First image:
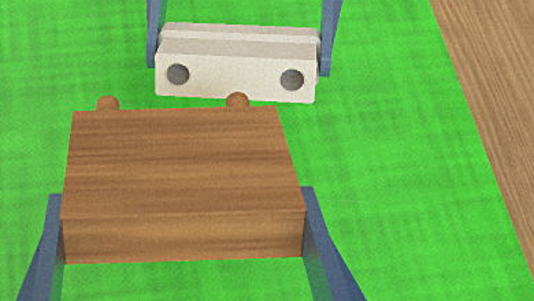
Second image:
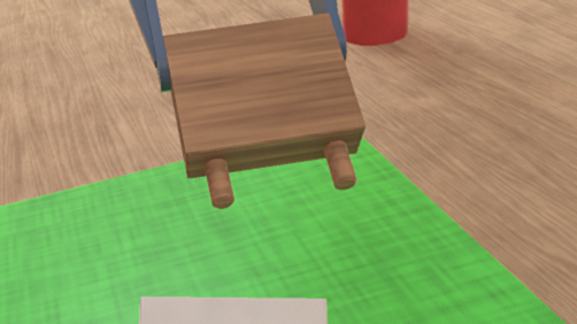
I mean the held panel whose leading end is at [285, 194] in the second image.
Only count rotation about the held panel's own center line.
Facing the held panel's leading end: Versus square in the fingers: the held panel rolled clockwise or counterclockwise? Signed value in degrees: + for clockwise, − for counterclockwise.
0.0
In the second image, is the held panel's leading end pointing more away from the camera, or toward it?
Toward
